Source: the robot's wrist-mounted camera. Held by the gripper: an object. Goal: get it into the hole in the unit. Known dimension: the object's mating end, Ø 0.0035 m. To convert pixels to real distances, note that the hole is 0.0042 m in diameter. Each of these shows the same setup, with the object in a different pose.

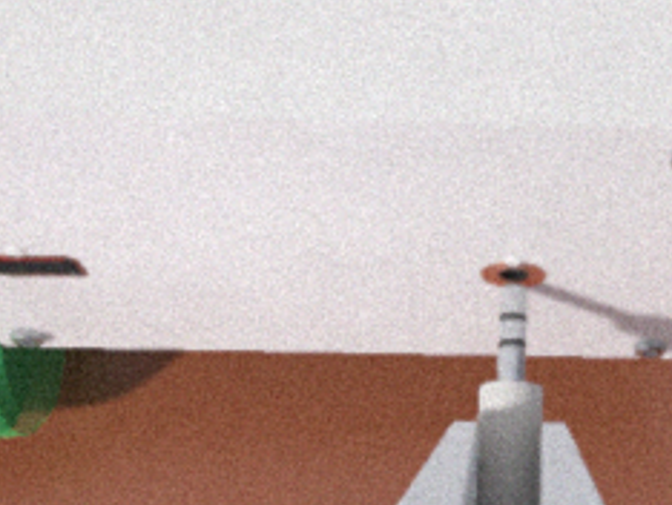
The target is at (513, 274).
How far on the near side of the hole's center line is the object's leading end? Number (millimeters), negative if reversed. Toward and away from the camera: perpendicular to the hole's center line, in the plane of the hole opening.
-1.3
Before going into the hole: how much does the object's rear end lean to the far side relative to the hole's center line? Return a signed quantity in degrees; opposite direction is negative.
3
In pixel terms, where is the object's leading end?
(514, 286)

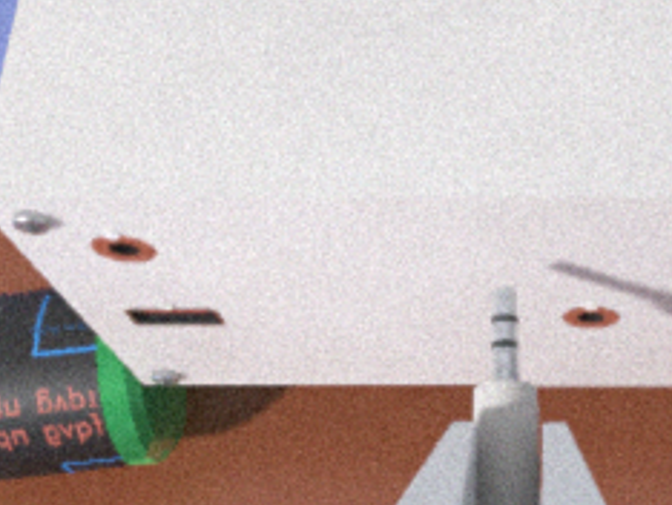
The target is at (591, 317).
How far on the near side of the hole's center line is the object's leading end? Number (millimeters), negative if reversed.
23.6
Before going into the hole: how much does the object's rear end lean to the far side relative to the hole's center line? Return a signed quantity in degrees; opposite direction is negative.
1
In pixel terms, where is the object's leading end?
(503, 289)

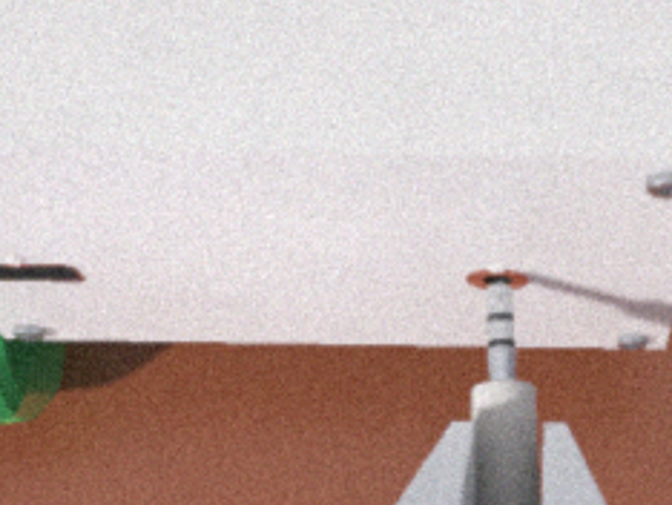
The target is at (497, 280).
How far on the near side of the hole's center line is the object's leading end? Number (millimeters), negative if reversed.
4.2
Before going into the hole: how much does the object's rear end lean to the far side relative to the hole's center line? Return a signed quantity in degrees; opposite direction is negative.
0
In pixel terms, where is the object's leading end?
(498, 286)

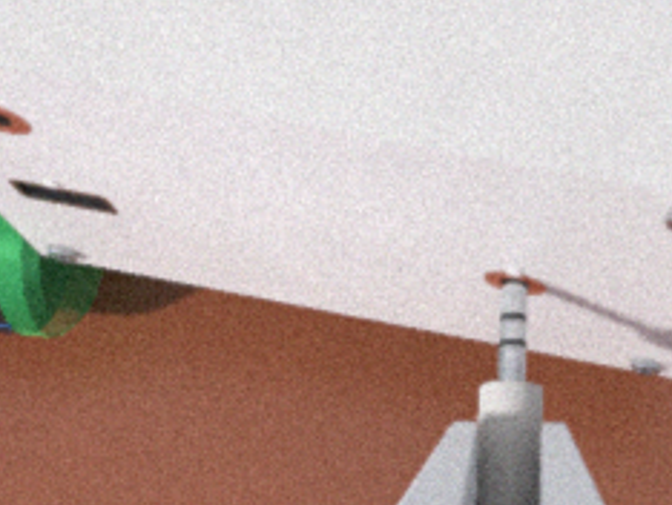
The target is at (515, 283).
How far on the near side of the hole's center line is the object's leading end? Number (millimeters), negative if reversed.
3.4
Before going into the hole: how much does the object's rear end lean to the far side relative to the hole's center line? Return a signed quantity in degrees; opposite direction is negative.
-2
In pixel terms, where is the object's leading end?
(514, 286)

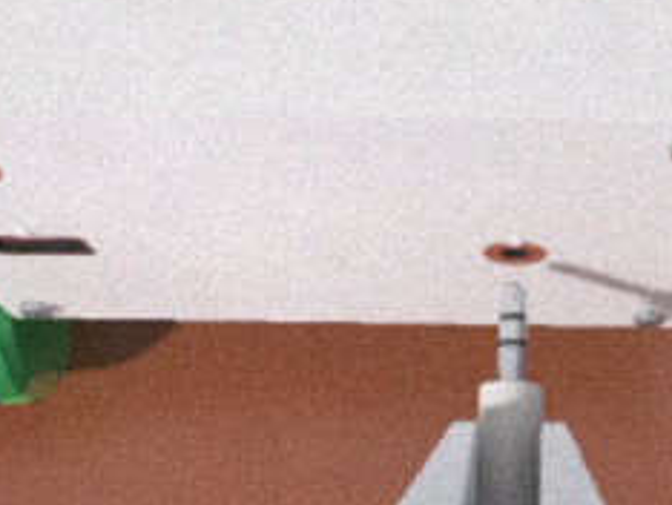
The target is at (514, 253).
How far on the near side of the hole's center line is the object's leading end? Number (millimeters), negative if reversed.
0.0
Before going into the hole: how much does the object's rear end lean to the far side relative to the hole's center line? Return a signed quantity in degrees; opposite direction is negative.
0
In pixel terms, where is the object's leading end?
(514, 286)

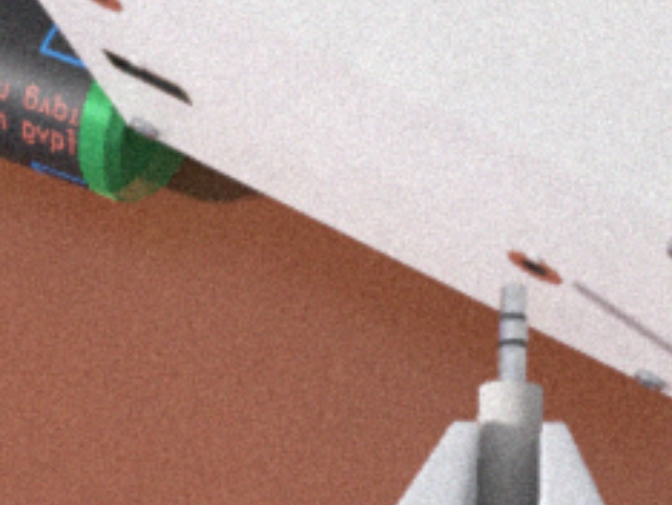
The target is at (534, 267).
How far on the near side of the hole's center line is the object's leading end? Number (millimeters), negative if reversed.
6.2
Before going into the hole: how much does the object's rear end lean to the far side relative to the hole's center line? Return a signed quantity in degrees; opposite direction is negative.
-7
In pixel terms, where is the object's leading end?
(514, 286)

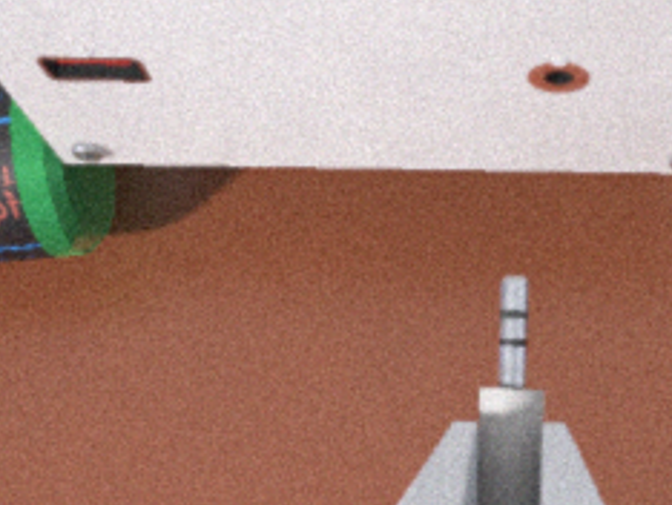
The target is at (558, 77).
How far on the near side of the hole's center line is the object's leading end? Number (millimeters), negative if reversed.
2.3
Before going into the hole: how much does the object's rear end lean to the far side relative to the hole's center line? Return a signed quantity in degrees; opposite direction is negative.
16
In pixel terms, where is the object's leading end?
(515, 277)

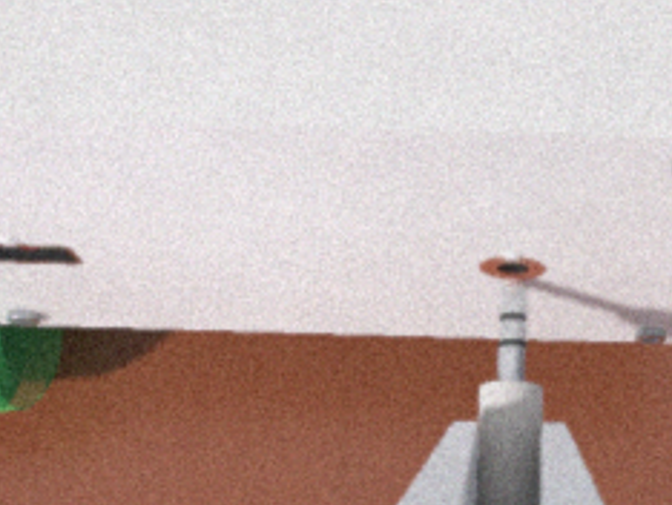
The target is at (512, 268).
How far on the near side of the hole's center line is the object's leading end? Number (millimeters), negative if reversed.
-3.7
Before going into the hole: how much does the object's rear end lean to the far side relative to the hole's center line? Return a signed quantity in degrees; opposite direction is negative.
0
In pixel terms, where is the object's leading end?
(514, 286)
